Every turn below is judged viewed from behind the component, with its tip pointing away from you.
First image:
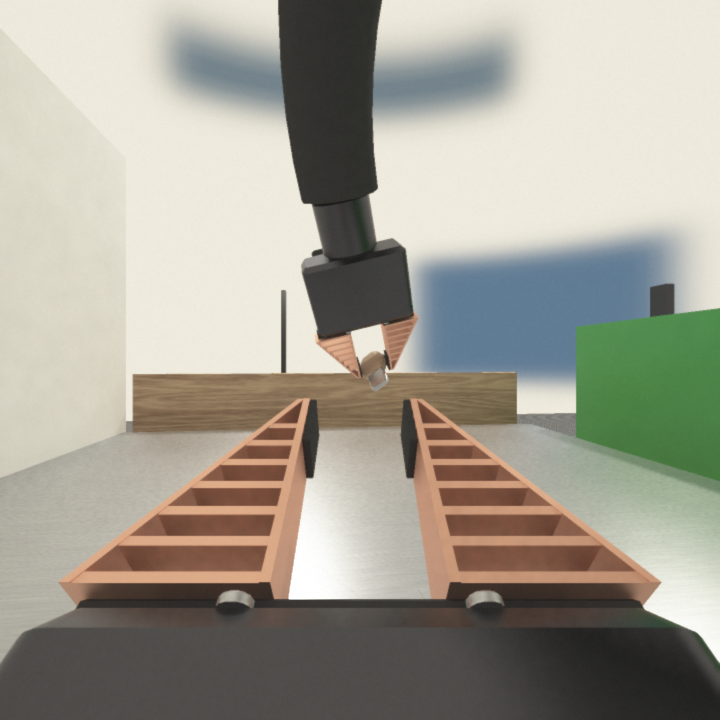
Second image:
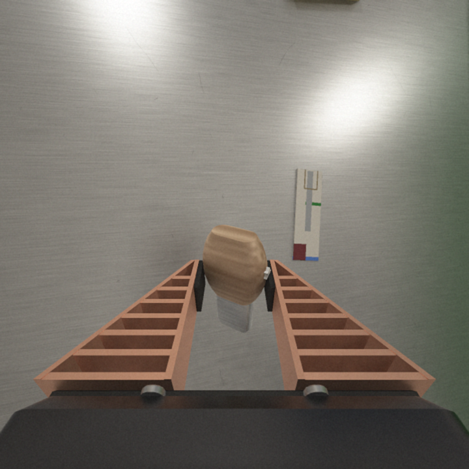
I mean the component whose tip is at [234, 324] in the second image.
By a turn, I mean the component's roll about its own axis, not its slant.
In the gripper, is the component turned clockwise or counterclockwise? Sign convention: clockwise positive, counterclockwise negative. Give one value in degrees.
27
